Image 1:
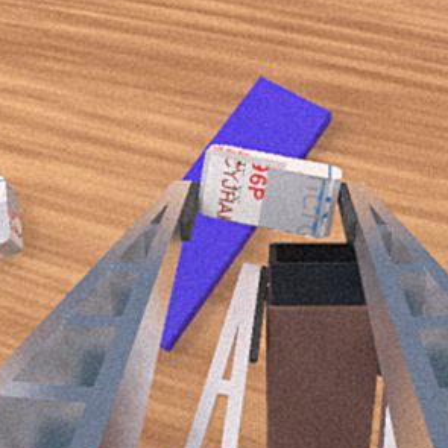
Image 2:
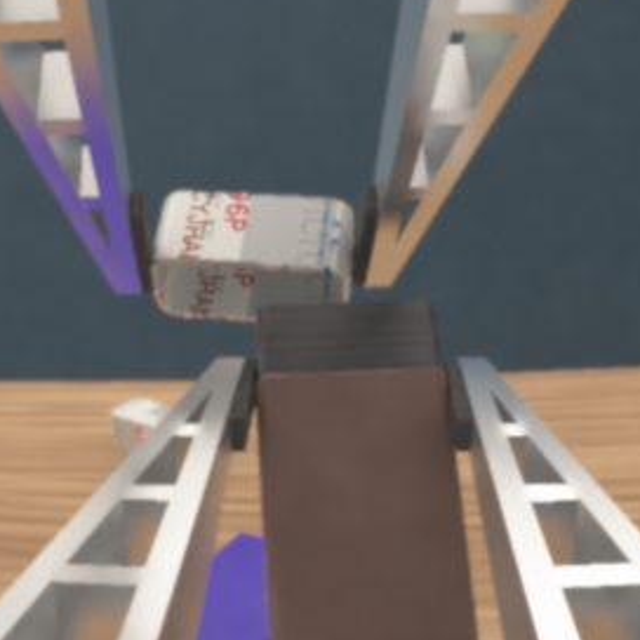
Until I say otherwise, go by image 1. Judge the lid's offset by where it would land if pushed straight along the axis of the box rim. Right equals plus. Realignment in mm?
14 mm
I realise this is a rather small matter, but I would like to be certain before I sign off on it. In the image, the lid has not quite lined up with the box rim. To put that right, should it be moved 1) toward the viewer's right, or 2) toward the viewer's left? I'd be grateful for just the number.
1
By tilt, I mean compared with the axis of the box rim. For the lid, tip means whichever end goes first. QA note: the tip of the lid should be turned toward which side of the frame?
Right
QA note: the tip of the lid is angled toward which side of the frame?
Left
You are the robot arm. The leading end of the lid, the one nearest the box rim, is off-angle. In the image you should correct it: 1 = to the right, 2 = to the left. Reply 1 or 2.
1
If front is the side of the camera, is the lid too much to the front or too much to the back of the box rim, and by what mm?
Too much to the back, 3 mm.
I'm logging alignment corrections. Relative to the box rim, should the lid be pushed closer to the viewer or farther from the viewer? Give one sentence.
It should be pushed closer to the viewer.
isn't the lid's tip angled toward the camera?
yes
